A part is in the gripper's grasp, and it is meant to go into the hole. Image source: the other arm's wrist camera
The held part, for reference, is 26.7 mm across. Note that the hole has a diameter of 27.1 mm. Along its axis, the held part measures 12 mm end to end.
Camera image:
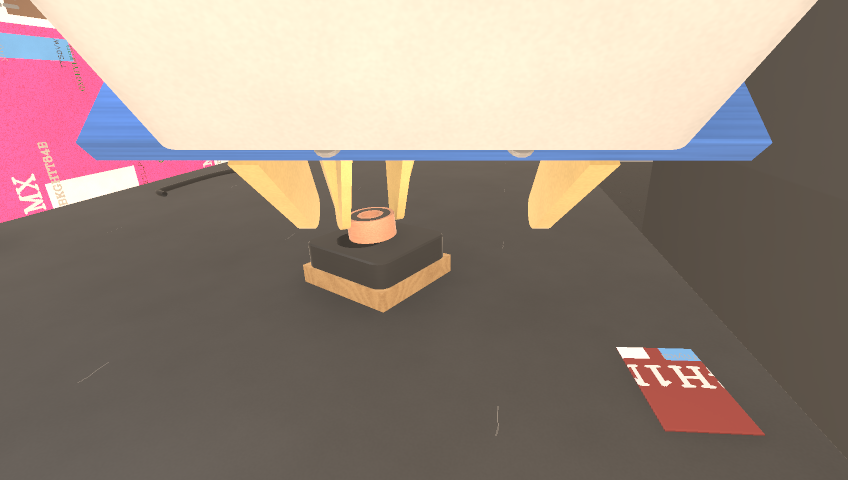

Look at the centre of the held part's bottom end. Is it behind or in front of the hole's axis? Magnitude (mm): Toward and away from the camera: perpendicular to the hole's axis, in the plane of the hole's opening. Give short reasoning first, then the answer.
Leading end at [372, 234], hole at [360, 239]
Gap along the axis ≈ 0.9 mm
Pushed straight in, it lands at [373, 236]
Its miss has a component of 1.9 px away from the viewer
Scale that way ≈ 0.6 px/mm
Offset = 1.9 / 0.6 = 3.2 mm
So: 3.2 mm behind
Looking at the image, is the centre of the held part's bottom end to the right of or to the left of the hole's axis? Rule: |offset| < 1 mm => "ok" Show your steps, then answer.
Leading end at [372, 234], hole at [360, 239]
Gap along the axis ≈ 0.9 mm
Pushed straight in, it lands at [373, 236]
Its miss has a component of 12.6 px to the right
Scale that way ≈ 1.8 px/mm
Offset = 12.6 / 1.8 = 7.0 mm
So: right
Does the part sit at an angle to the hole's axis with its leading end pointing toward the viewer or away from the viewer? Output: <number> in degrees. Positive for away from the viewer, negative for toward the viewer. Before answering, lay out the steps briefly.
If it were straight, the part would be seen about 71° from end-on
It's seen about 70° from end-on
Its tail end leans 71 - 70 = 1° toward the viewer, so its leading end points away from the viewer
So: 1
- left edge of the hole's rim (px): [335, 241]
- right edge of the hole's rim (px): [385, 237]
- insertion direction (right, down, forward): [0.03, 0.94, 0.35]
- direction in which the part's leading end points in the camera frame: [0.08, 0.92, 0.37]
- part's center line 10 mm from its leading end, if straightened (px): [371, 217]
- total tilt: 3°
